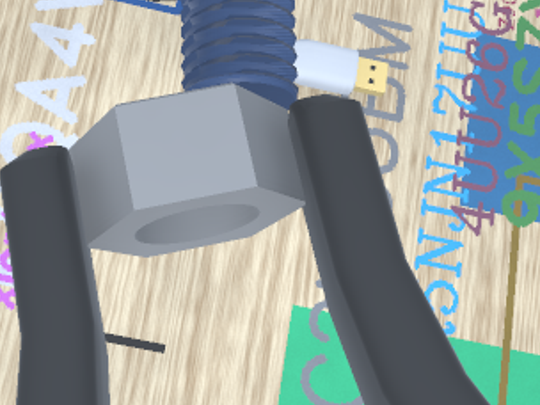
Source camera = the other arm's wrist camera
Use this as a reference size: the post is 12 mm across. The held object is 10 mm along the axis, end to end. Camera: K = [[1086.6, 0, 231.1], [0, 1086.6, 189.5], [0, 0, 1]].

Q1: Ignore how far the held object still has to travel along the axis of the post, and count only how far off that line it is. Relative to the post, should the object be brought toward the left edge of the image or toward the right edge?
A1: It should be brought toward the right edge.
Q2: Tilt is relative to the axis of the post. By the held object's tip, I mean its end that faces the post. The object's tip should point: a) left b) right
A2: b
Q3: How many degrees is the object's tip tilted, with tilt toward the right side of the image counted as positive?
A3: -10°
